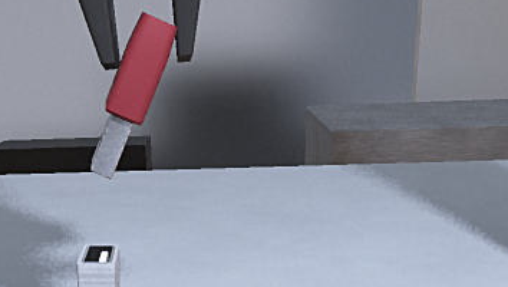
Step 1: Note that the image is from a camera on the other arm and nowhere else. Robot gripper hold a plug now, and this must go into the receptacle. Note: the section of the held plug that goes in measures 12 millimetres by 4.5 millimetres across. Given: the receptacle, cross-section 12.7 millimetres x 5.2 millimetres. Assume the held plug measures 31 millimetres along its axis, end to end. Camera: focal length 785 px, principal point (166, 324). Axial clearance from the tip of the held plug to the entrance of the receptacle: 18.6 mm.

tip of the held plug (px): (101, 169)
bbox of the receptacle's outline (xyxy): [83, 246, 113, 262]
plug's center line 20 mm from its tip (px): (137, 75)
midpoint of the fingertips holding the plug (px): (148, 64)
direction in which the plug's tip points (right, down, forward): [-0.39, 0.86, 0.33]
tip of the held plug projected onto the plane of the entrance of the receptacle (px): (103, 256)
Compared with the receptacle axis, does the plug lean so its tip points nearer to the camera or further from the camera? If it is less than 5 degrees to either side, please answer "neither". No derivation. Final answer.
neither
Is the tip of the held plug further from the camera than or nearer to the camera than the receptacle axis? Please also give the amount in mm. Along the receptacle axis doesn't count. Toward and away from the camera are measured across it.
2.3 mm nearer
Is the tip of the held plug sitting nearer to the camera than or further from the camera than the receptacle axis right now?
nearer
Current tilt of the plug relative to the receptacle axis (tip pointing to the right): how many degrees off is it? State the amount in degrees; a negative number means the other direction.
-22.5
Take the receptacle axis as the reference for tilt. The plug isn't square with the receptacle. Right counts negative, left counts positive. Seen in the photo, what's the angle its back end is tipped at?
-22.5°
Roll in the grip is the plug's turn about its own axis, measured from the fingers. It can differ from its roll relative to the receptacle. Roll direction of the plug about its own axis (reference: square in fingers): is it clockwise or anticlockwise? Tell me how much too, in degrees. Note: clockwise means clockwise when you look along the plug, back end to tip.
4.6 degrees anticlockwise
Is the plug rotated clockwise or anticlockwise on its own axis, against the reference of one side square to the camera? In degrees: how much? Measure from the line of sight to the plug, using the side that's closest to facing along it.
3.4 degrees anticlockwise
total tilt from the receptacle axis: 22.6 degrees
